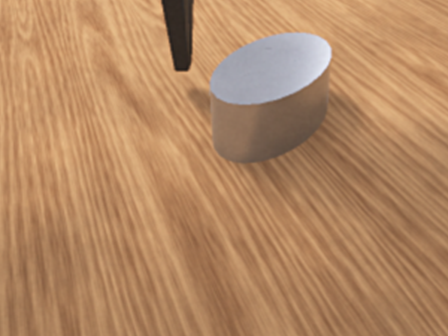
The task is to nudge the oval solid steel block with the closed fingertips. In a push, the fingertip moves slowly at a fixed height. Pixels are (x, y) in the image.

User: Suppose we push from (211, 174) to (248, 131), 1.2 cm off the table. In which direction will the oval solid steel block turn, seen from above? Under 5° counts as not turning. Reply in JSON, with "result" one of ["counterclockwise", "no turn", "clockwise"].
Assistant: {"result": "no turn"}
